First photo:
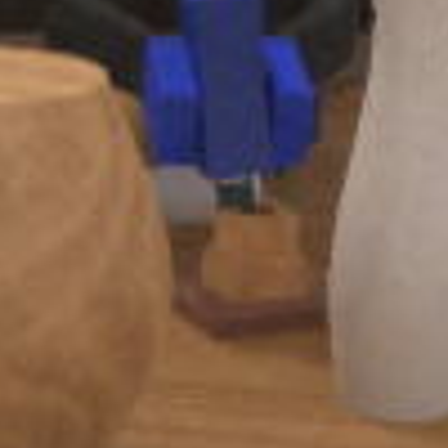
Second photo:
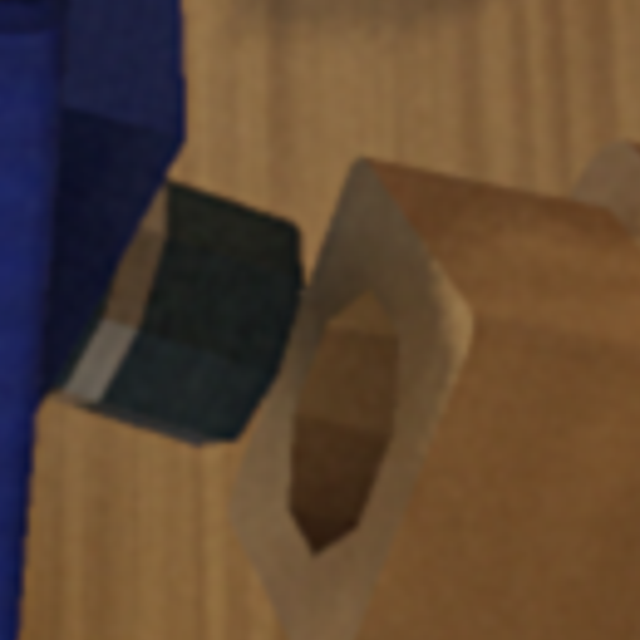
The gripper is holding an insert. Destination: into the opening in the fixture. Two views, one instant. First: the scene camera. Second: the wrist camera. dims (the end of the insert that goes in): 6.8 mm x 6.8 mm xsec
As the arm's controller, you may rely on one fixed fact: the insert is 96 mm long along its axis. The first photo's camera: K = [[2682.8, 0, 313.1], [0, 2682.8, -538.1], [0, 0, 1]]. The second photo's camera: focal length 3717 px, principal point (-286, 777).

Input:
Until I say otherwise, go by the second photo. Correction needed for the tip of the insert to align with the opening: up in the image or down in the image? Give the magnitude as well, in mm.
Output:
2.0 mm down

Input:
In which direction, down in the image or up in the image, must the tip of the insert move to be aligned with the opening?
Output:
Down

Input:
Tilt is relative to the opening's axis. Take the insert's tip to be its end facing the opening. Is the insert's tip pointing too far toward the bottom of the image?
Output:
Yes

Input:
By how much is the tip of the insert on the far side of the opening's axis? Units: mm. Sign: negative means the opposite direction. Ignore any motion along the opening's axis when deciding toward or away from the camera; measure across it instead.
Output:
3.9

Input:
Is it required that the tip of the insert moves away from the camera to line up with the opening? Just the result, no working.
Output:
No

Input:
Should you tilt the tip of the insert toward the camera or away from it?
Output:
away
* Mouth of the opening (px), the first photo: (257, 210)
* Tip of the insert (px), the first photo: (236, 203)
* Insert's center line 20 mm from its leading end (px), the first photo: (227, 96)
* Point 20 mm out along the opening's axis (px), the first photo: (261, 104)
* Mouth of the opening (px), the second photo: (341, 423)
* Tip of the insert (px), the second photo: (255, 338)
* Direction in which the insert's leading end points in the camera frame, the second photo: [0.94, 0.28, 0.19]
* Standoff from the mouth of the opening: 1.7 mm
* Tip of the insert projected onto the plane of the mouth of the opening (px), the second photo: (307, 349)
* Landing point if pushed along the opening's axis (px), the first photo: (235, 211)

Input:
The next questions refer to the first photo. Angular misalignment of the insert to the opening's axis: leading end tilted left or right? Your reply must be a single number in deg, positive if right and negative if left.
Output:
7

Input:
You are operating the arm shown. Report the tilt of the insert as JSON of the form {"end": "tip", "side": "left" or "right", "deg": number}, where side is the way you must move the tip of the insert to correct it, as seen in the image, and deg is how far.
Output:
{"end": "tip", "side": "left", "deg": 7}
